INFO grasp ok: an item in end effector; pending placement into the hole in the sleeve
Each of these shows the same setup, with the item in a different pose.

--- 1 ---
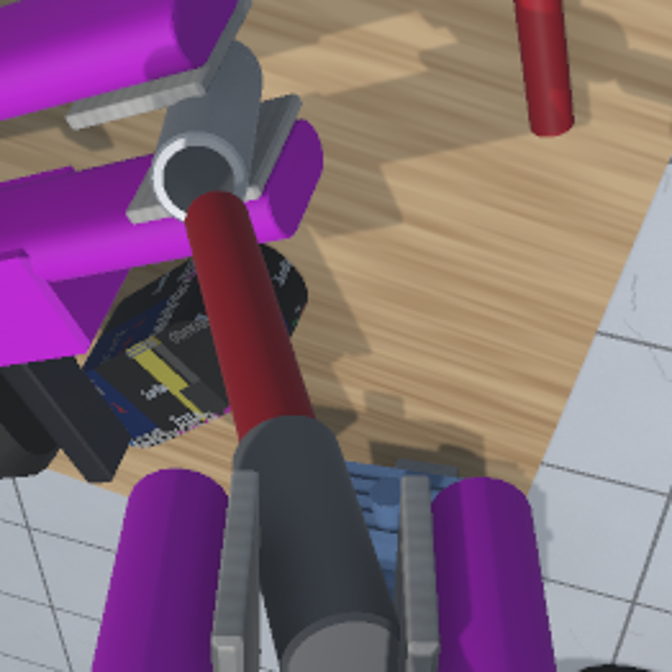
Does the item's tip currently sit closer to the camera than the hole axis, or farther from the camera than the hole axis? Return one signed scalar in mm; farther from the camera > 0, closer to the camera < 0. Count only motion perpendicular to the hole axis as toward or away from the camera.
2.0
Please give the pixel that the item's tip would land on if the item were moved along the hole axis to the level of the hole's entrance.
(220, 203)

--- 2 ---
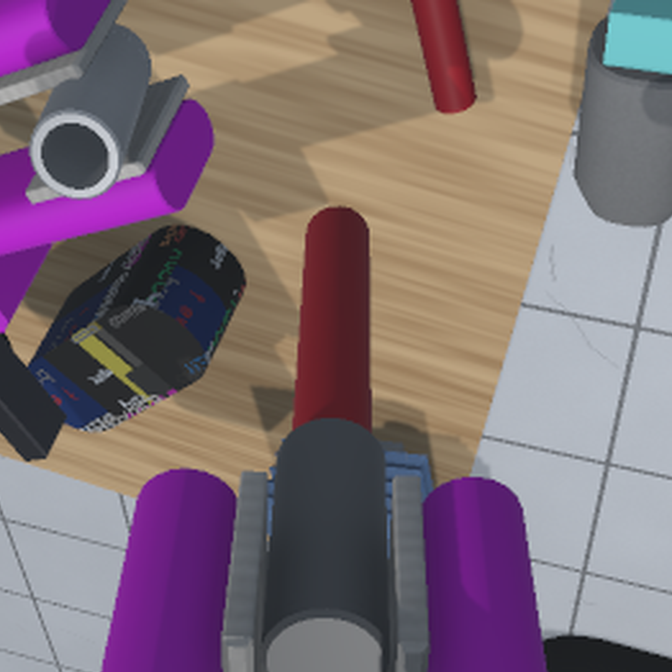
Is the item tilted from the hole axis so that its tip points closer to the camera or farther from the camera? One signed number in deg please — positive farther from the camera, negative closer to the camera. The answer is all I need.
0
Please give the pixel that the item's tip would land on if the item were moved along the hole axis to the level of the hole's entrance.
(339, 183)

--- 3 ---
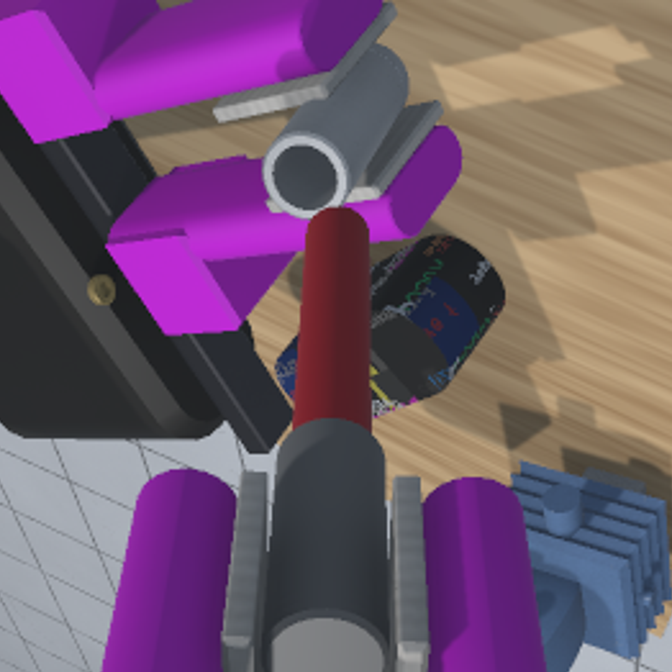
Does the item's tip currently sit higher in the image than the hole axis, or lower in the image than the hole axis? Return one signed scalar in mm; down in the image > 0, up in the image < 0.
0.5
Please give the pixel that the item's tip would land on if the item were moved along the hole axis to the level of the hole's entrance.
(365, 189)

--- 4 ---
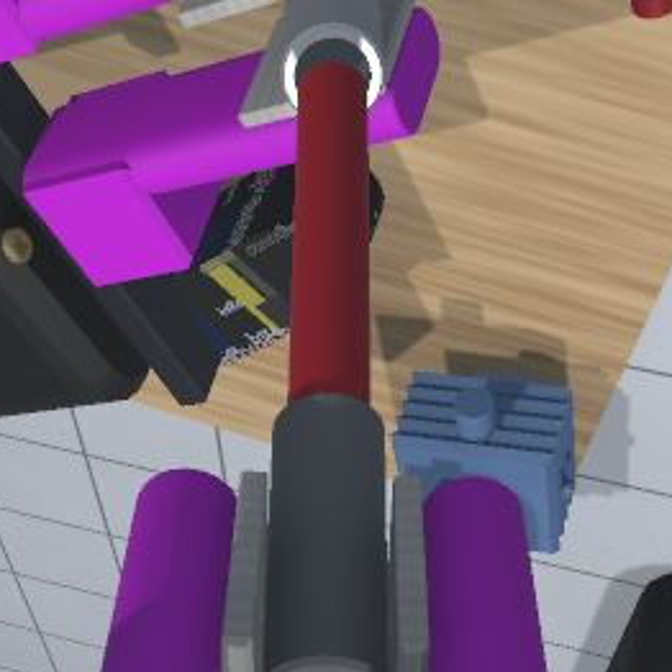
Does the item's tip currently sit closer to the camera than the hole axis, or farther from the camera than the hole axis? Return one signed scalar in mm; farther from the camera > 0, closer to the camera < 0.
-0.4
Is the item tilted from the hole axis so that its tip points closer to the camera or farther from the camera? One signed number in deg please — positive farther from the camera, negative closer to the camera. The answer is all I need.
-13
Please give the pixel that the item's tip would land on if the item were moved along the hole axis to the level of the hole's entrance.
(332, 72)

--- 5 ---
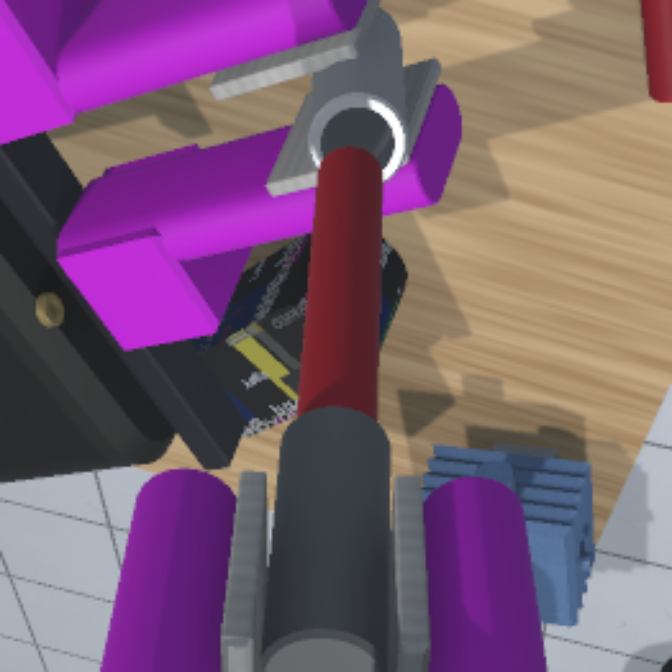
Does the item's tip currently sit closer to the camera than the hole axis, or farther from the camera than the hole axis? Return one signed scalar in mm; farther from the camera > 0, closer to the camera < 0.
2.2
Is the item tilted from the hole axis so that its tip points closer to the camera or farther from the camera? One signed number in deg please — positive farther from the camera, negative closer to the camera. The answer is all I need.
-7
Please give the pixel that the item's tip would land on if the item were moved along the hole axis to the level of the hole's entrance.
(350, 163)

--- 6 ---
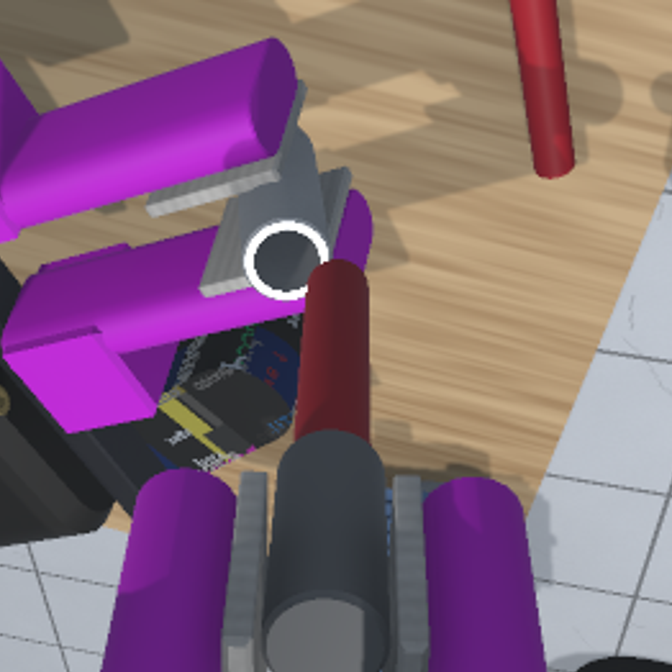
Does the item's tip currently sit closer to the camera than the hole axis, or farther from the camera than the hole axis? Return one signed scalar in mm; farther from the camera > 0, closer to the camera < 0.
-1.4
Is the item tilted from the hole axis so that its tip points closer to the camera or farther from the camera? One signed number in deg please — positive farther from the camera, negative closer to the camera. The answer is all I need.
7
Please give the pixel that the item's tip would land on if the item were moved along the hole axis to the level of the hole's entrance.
(330, 244)

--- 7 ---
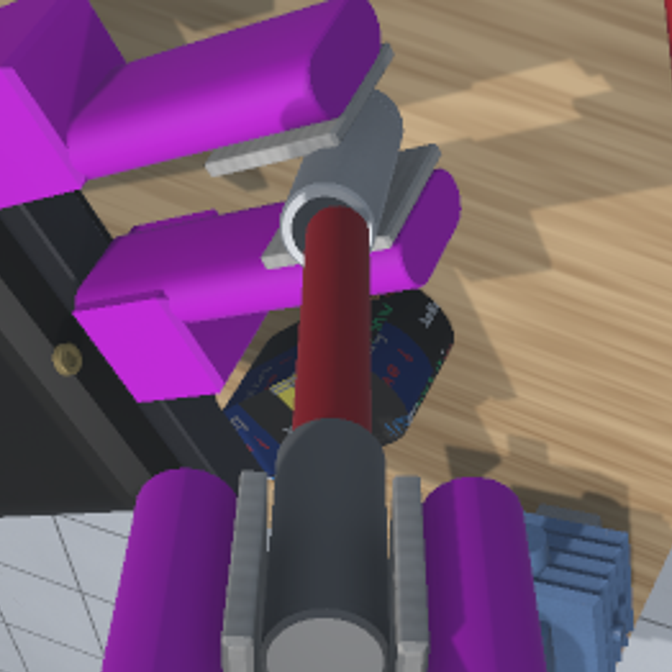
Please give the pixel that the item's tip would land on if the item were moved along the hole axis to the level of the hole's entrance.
(338, 234)

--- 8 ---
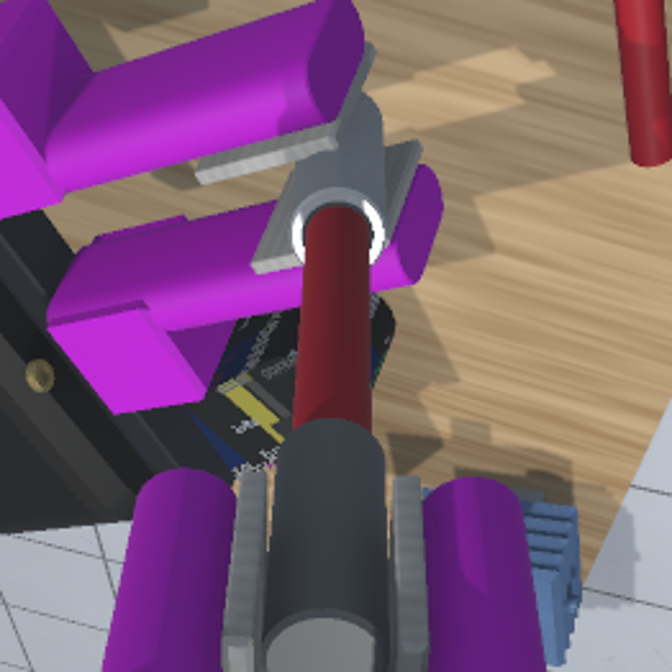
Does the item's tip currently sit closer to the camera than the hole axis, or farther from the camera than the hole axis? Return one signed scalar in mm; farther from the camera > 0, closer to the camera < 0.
0.0
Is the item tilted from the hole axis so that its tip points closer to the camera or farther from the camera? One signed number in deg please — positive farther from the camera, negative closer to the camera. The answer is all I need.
0
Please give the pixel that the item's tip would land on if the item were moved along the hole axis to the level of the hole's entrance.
(337, 235)
